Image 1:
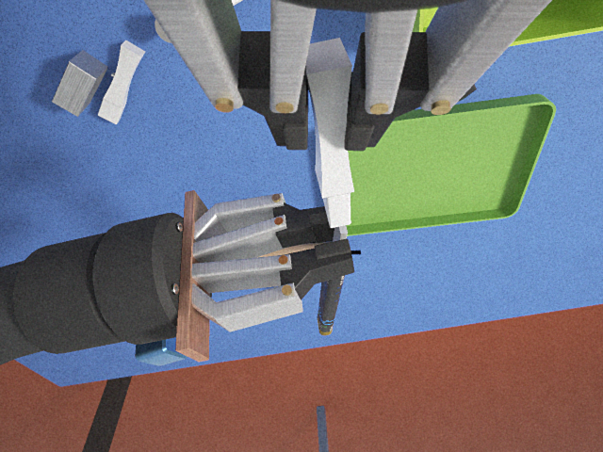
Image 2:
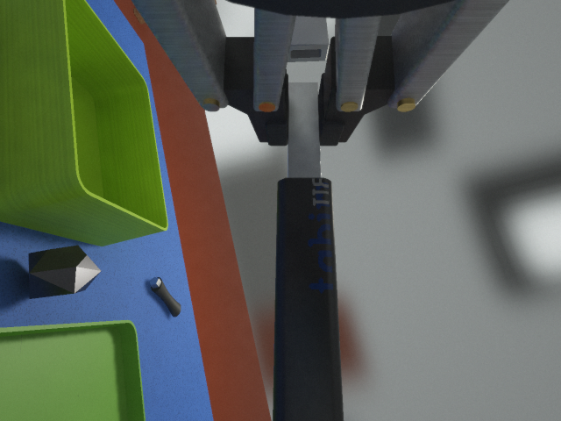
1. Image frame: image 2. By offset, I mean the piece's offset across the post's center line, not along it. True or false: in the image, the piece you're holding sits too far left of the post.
False
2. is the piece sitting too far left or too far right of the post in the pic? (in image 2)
too far right
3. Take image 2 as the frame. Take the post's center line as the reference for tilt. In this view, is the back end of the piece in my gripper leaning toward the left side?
Yes
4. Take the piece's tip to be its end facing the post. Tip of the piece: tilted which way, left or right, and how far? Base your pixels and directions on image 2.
3° to the right
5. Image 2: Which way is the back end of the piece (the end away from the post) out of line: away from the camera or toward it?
Toward it
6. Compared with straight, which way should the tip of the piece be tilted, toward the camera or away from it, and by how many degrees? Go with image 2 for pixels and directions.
Toward the camera, 7°
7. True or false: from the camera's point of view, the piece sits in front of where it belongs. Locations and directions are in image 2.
True
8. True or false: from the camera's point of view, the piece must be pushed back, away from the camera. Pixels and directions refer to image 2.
True
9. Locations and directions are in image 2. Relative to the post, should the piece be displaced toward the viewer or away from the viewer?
Away from the viewer
